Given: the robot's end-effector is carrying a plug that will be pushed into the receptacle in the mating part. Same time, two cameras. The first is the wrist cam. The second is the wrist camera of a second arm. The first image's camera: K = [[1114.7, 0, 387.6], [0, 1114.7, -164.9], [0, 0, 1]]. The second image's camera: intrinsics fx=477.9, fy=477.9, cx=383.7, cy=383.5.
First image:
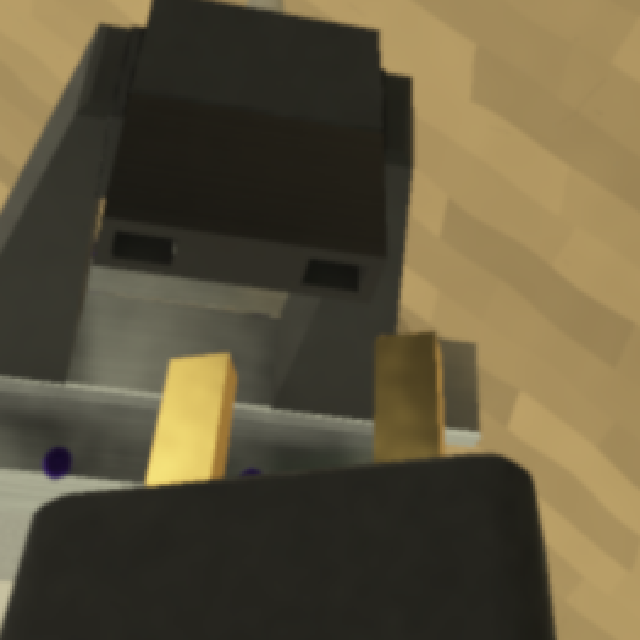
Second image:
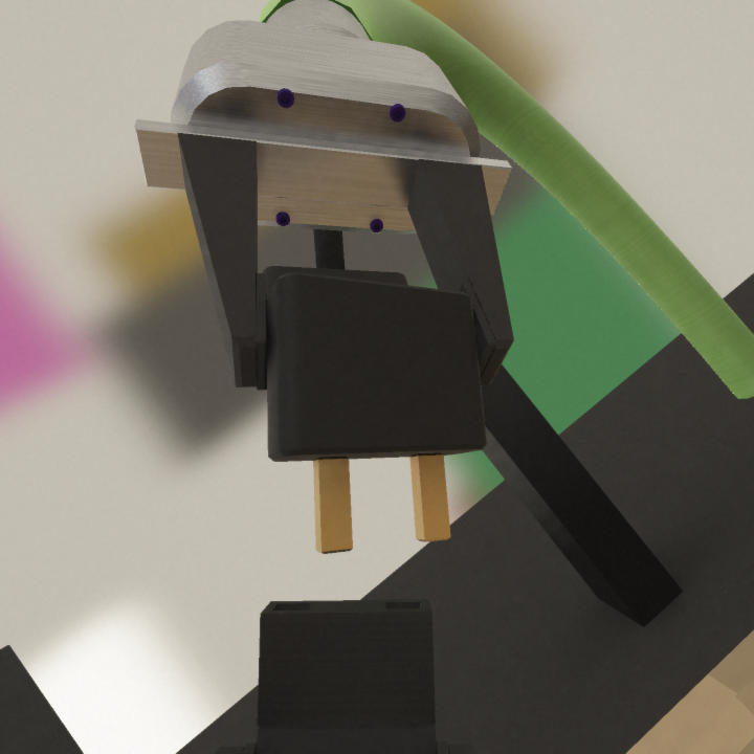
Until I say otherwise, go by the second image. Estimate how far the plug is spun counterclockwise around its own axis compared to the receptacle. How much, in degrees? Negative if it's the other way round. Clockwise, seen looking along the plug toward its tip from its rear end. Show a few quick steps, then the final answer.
Across its tip, its midline runs from (318, 553) to (446, 538)
Matched to the receptacle, that would run from (316, 550) to (455, 541)
So it's rolled about 24° counterclockwise
=> +24
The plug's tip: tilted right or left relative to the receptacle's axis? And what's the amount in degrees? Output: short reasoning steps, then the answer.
Tip at (386, 545)
50 mm back along its center line: (372, 314)
If it were straight, that would be at (382, 310)
The difference has a component of 10.1 px left
At about 4.47 px/mm, that's 10.1 / 4.47 = 2.3 mm
Its rear end leans asin(2.3 / 50) = 3° that way, so its tip points right
=> right, 3°
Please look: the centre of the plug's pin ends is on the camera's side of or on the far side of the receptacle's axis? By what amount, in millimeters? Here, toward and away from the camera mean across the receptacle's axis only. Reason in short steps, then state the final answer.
The second image: tip at (386, 545), receptacle at (347, 606)
The first image: tip at (305, 353), receptacle at (240, 262)
Let g be the gap along the axis, d the offset away from the second image's camera, and s the offset to the right in the second image
s ≈ 7.8 mm
In the second image it looks 10.9 mm out along the axis: 0.96 g + 0.27 d - 0.01 s = 10.9
In the first image it looks 8.6 mm out along the axis: 0.79 g - 0.61 d + 0.04 s = 8.6
Solving: g = 11.2 mm, d = 0.9 mm
=> far side, 0.9 mm
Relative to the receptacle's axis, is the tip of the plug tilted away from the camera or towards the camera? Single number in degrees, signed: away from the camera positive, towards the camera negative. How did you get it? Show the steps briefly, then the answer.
Tip at (386, 545)
50 mm back along its center line: (372, 314)
If it were straight, that would be at (382, 310)
The difference has a component of 3.3 px away from the camera
At about 1.4 px/mm, that's 3.3 / 1.4 = 2.4 mm
Its rear end leans asin(2.4 / 50) = 3° that way, so its tip points towards the camera
=> -3
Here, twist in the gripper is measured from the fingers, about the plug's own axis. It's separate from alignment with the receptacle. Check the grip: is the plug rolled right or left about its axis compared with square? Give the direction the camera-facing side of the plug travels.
right
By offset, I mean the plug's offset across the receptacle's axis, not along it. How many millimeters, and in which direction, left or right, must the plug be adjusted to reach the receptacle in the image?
7.8 mm, left
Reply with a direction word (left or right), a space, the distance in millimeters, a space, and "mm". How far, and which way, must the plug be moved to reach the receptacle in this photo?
left 7.8 mm
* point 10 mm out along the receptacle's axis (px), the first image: (232, 341)
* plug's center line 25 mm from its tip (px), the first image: (285, 608)
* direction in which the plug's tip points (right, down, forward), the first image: [0.00, -0.47, 0.88]
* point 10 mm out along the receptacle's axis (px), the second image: (347, 553)
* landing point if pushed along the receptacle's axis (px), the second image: (387, 603)
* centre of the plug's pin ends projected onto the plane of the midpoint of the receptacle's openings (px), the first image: (309, 264)
